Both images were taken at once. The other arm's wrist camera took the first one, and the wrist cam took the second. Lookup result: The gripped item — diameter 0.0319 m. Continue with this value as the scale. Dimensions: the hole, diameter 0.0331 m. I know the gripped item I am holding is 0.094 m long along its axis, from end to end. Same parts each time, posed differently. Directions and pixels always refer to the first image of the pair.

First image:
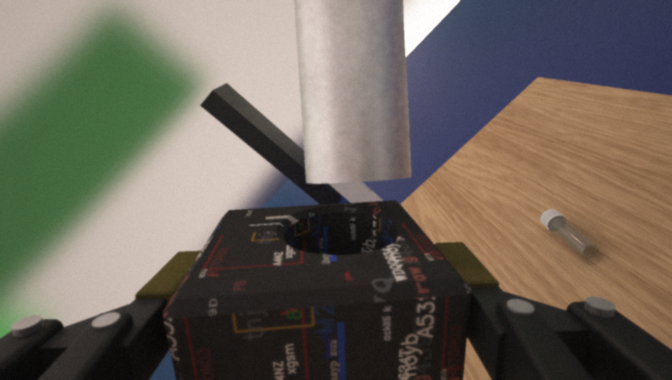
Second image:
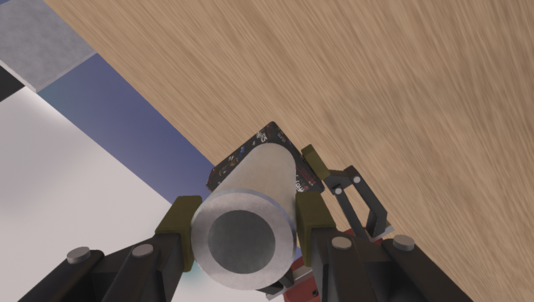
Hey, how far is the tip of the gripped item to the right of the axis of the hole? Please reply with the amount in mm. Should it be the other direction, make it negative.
6

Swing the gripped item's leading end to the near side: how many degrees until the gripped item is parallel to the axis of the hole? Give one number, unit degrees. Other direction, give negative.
-12

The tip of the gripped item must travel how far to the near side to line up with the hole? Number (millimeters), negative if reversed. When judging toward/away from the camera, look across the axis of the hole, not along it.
9
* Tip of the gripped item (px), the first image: (358, 179)

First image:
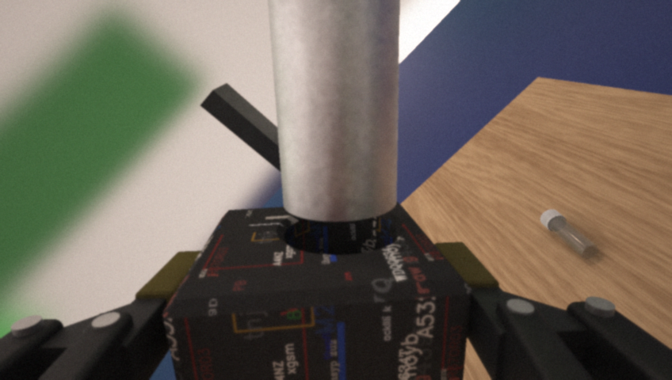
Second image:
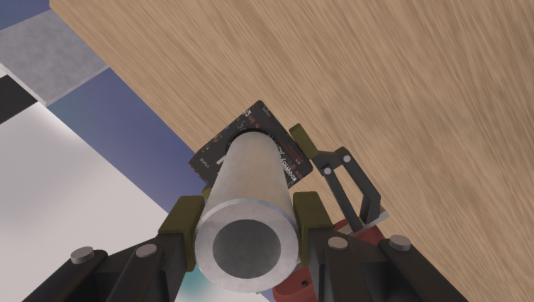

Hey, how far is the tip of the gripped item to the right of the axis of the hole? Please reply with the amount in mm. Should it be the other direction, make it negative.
0

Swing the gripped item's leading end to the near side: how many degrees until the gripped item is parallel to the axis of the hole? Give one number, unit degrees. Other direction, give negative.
0

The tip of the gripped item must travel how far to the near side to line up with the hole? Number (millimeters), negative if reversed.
0
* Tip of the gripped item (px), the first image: (339, 200)

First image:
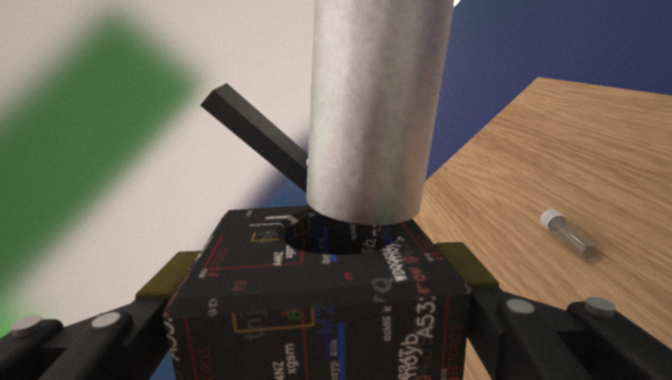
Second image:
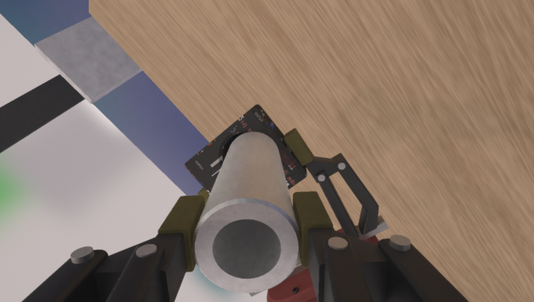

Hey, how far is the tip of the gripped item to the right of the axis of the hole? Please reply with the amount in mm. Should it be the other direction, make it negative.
7

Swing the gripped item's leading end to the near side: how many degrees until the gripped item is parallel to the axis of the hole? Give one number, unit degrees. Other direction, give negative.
3

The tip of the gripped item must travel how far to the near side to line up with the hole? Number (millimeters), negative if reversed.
0
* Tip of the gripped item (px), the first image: (362, 200)

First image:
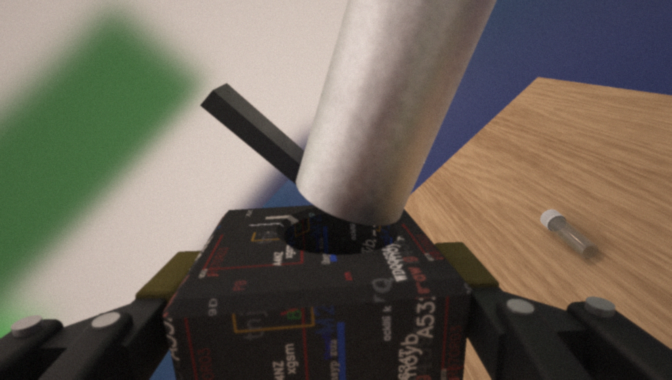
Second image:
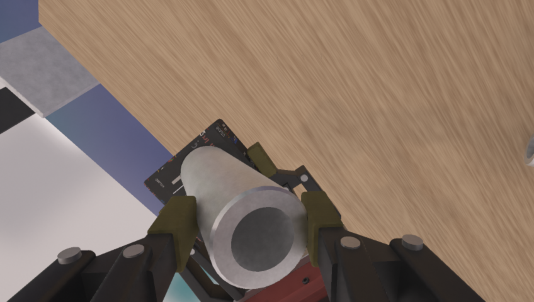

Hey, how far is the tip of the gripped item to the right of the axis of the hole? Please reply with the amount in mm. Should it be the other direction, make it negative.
3

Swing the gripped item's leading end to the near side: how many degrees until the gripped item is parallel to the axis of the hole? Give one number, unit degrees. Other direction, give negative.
8

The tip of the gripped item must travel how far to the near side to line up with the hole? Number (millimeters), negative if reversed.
3
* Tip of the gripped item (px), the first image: (349, 194)

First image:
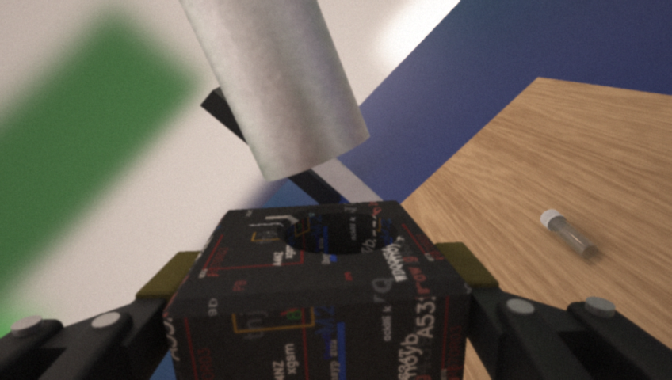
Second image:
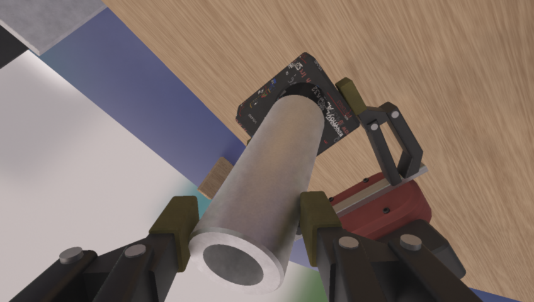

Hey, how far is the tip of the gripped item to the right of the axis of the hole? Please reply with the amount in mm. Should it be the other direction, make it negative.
-6

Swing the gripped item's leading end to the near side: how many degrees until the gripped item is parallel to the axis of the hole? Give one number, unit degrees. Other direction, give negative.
-3

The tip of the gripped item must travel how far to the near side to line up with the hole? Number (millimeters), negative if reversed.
3
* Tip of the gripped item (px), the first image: (317, 156)
